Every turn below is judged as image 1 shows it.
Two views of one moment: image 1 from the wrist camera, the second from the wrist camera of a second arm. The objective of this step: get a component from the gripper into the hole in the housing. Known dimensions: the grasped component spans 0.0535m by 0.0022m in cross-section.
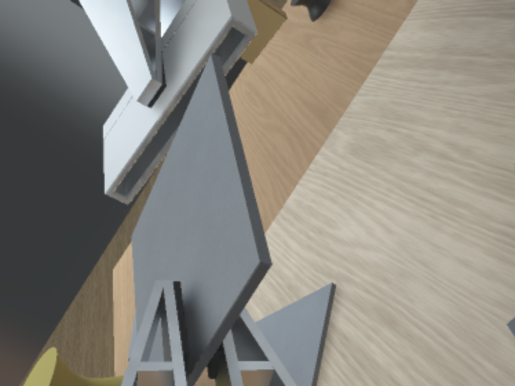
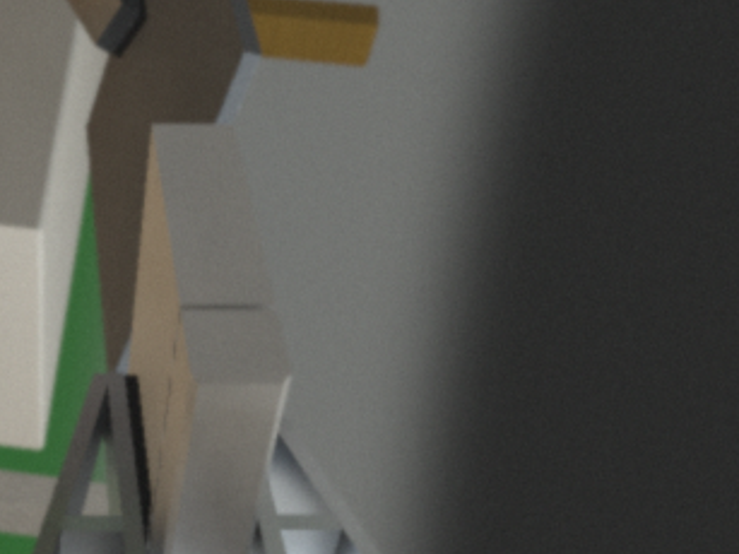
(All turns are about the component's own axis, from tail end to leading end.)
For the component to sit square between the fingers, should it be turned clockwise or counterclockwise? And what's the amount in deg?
Counterclockwise, 17°
